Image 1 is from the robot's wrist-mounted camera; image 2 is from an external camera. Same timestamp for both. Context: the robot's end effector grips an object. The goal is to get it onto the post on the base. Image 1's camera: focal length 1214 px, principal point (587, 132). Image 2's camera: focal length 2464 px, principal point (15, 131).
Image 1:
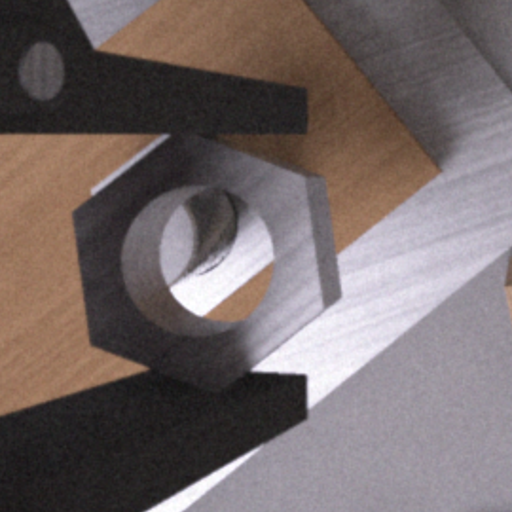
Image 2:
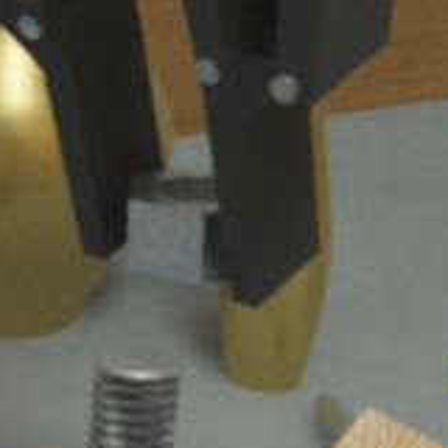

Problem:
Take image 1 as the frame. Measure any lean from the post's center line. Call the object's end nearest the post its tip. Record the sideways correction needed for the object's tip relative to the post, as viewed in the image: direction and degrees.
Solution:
Left, 3°
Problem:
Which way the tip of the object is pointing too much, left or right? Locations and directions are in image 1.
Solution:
It points too much to the right.
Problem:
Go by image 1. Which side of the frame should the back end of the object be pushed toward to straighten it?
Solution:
Right
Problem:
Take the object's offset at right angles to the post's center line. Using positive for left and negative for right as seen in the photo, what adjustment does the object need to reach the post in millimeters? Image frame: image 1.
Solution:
+15 mm
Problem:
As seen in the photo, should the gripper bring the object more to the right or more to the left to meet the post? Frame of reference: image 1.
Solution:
It should bring it more to the left.
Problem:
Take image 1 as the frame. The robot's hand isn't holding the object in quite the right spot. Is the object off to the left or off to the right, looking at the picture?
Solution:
It's off to the right.
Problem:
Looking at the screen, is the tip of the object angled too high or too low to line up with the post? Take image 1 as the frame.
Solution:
Too low
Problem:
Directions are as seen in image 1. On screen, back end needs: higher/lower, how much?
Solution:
Lower, 2°
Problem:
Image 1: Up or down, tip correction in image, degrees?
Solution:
Up 2°
